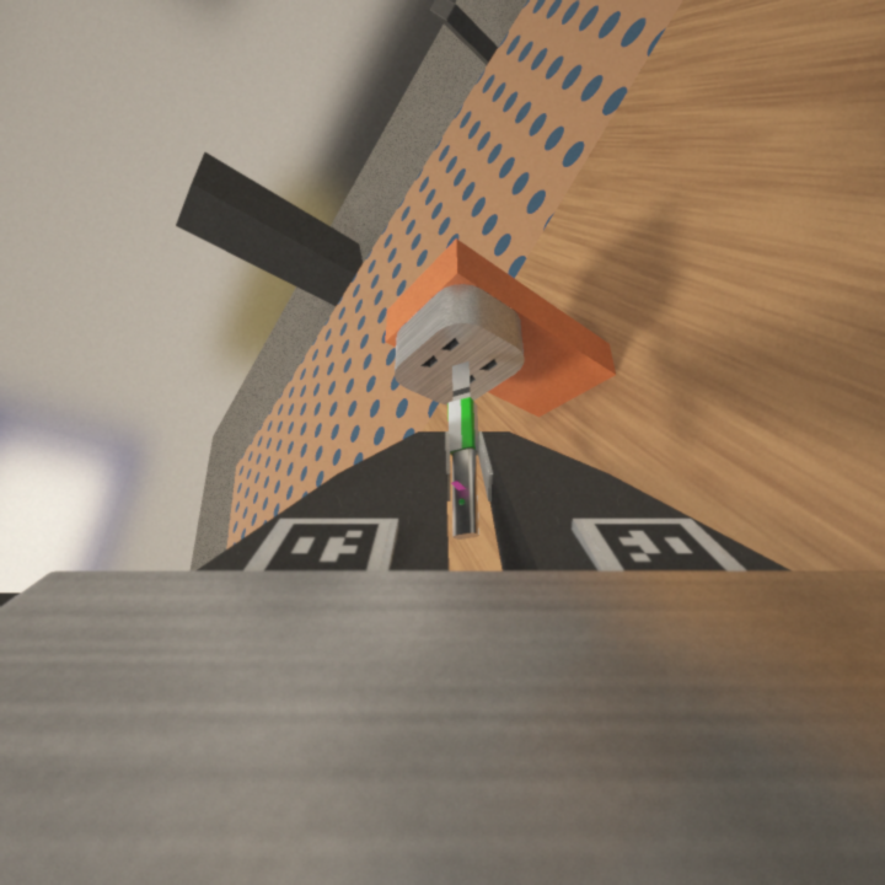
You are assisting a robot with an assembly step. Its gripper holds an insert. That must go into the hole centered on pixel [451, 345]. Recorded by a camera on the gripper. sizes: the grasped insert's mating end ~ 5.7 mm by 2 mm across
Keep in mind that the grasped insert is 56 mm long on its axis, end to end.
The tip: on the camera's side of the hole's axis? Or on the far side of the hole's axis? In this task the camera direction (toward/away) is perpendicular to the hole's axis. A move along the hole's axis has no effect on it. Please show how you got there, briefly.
Tip at [461, 365], hole at [451, 345]
Gap along the axis ≈ 5.7 mm
Pushed straight in, it lands at [461, 351]
Its miss has a component of 6.0 px away from the camera
Scale that way ≈ 2.02 px/mm
Offset = 6.0 / 2.02 = 3.0 mm
Answer: far side
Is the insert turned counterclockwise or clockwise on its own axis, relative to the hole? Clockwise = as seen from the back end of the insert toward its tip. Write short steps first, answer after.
Across its tip, its midline runs from [454, 367] to [469, 363]
Matched to the hole, that would run from [456, 369] to [467, 361]
So it's rolled about 26° clockwise
Answer: clockwise
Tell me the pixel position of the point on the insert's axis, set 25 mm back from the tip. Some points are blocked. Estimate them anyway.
[463, 433]
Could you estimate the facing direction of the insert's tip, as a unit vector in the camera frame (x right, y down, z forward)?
[0.00, -0.87, 0.49]
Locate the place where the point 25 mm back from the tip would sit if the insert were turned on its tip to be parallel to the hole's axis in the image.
[463, 433]
